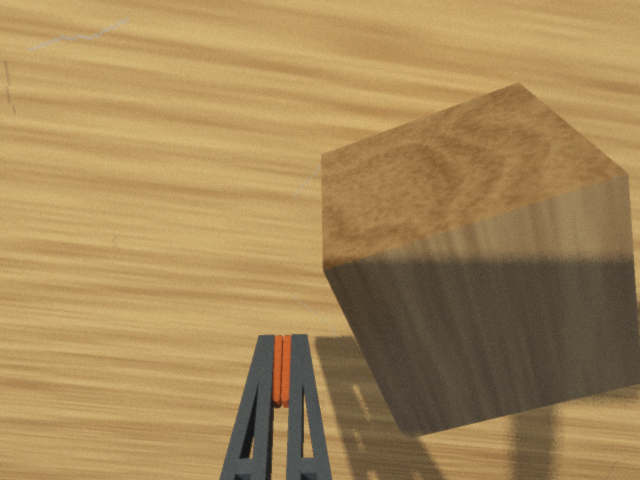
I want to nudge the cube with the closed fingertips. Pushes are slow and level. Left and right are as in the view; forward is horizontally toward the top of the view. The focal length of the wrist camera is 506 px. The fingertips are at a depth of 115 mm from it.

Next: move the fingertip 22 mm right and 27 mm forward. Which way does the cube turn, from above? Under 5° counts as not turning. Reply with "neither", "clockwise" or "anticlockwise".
clockwise

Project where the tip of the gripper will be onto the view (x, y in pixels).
(389, 240)
